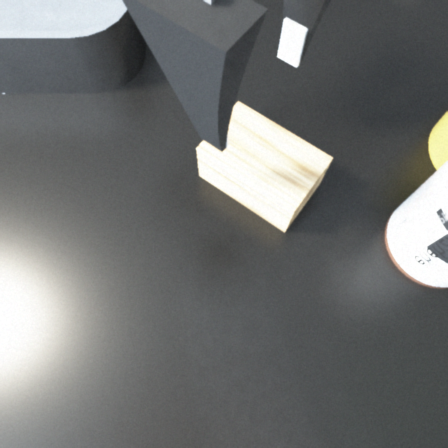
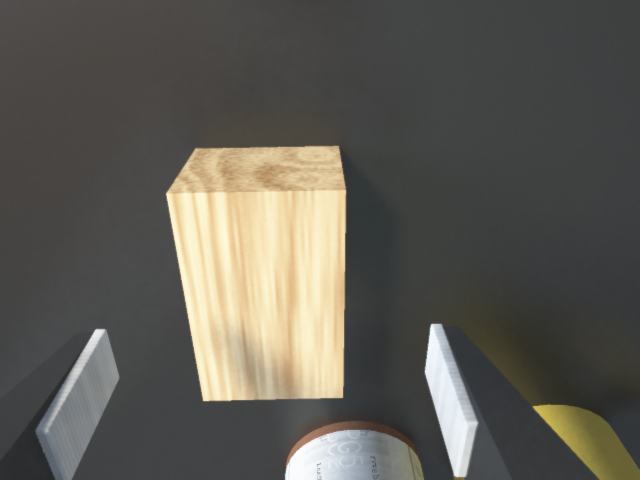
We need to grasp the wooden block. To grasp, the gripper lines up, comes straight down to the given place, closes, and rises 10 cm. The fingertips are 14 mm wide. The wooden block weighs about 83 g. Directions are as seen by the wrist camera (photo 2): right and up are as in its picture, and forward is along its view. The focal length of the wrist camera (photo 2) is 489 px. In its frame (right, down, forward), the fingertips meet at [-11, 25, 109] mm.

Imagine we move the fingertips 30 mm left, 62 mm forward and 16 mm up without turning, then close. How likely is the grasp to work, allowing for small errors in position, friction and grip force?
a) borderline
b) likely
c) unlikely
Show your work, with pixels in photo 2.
Open fingertips: [101, 267] and [302, 264]
Their height above the table: 12 mm
Way in: a finger hits the wooden block at [302, 289].
Answer: c
